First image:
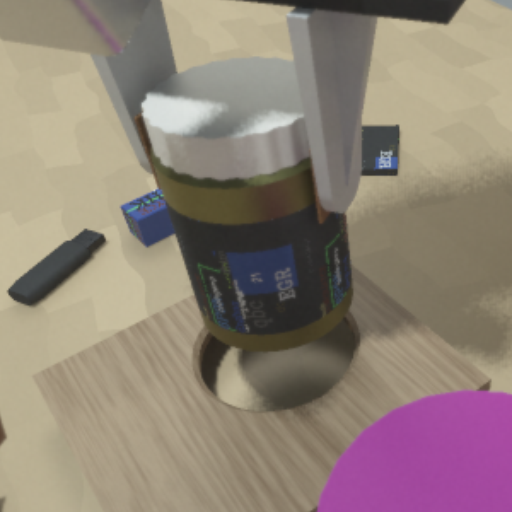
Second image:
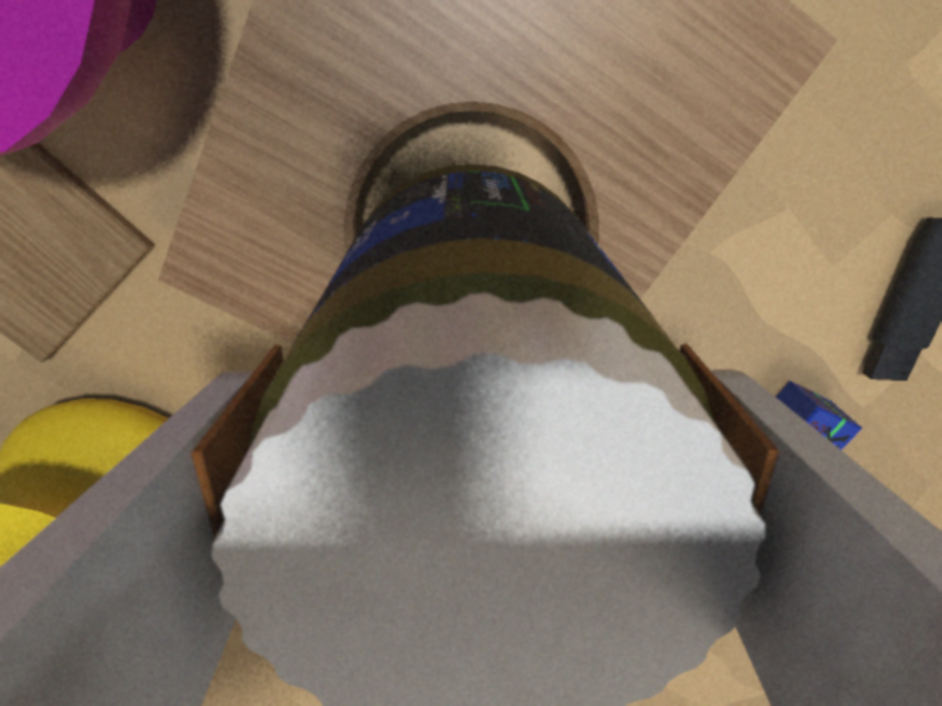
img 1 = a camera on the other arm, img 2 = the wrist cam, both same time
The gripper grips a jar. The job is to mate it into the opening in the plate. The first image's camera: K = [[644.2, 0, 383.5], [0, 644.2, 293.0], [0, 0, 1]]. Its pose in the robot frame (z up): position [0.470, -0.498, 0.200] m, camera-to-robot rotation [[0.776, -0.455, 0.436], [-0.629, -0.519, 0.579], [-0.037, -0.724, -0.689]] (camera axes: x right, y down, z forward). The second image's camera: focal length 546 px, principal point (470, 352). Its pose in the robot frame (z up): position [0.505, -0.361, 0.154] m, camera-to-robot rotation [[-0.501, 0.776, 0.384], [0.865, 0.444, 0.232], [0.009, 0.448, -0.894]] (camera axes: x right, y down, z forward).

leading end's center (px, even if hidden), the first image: (278, 300)
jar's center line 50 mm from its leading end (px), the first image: (254, 183)
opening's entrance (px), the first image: (276, 343)
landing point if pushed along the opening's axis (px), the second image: (471, 266)
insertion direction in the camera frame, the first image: [0.04, 0.72, 0.69]
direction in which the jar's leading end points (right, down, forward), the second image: [-0.02, -0.47, 0.88]
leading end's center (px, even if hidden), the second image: (471, 289)
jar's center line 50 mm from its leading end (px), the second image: (479, 416)
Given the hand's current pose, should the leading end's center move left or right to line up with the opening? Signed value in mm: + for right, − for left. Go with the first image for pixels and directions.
-4.0
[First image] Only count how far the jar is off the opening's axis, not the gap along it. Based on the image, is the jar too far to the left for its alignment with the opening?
No
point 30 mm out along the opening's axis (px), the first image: (263, 285)
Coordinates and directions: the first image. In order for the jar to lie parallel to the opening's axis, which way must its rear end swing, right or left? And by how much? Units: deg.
0°
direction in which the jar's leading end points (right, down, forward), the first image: [0.04, 0.74, 0.67]
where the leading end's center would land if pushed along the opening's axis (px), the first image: (285, 331)
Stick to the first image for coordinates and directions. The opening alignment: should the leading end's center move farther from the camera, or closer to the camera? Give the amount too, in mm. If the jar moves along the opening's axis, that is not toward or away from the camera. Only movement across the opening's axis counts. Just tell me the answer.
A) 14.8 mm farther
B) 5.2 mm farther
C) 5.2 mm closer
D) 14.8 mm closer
C
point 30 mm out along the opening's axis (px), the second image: (473, 281)
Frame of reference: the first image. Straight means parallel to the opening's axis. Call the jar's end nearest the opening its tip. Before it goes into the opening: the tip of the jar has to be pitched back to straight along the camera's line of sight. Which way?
Away from the lens
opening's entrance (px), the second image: (471, 241)
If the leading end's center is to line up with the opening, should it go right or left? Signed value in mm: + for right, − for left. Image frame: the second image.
0.3
